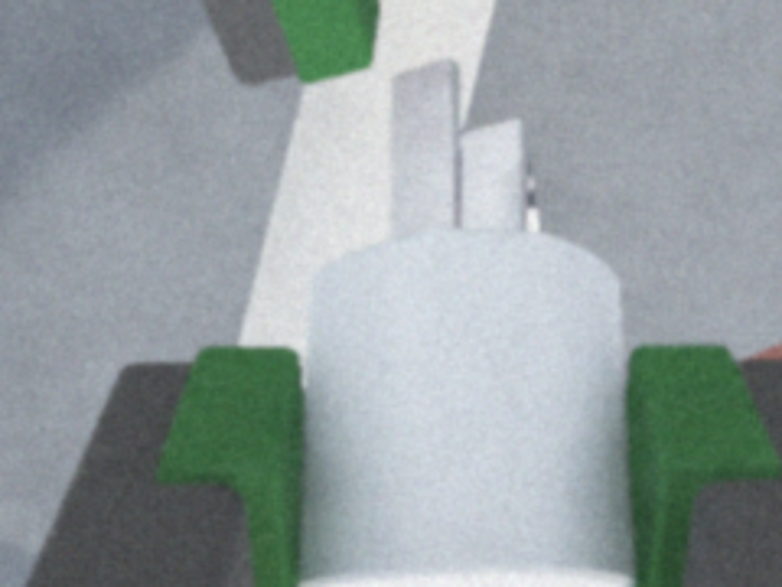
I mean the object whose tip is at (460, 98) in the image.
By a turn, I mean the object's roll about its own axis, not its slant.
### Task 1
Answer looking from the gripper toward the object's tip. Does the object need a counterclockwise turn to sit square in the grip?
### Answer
no
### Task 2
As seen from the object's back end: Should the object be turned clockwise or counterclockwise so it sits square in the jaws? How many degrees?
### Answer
31° clockwise
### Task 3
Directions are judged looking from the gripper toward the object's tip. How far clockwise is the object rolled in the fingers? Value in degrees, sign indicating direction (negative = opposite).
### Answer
-31
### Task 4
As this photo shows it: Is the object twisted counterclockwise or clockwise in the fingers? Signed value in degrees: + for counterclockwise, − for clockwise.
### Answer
31
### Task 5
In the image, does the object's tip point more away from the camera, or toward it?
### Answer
away
